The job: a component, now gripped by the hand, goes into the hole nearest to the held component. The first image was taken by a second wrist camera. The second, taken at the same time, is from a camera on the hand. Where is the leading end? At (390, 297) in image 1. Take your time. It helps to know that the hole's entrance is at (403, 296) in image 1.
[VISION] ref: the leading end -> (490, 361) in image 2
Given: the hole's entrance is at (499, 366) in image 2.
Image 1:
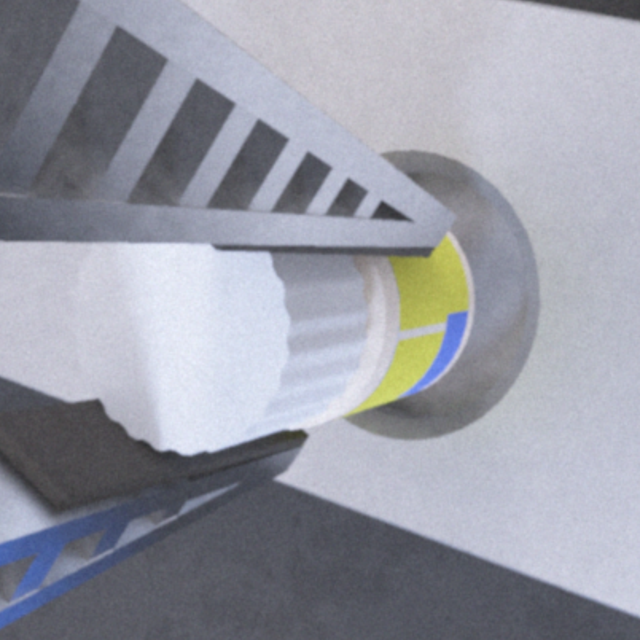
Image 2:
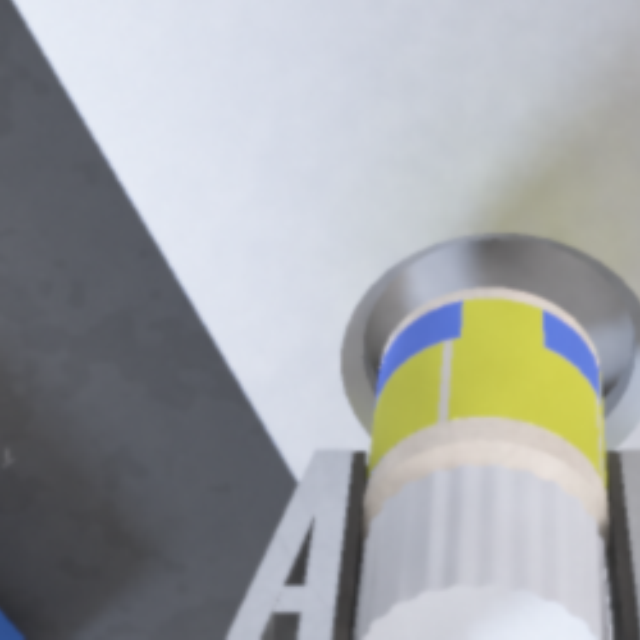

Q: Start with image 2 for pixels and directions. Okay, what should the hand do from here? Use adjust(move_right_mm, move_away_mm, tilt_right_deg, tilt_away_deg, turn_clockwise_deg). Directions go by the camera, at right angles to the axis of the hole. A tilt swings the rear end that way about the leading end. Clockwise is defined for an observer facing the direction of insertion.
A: adjust(0.8, 1.0, 1, -2, 0)
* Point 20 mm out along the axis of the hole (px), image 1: (301, 300)
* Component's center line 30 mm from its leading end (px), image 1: (220, 319)
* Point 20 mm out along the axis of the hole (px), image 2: (501, 520)
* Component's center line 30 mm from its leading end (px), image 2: (482, 618)
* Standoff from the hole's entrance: 0.5 mm
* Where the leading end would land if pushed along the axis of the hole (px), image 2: (490, 358)
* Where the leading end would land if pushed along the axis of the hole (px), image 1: (392, 297)
